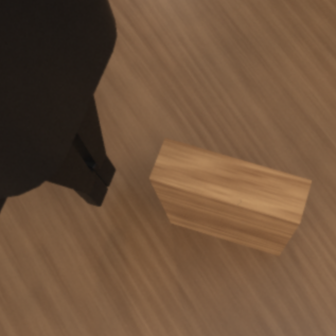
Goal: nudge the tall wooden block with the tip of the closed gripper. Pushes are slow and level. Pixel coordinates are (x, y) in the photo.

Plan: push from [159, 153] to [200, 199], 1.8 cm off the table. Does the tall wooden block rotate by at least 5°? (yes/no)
yes
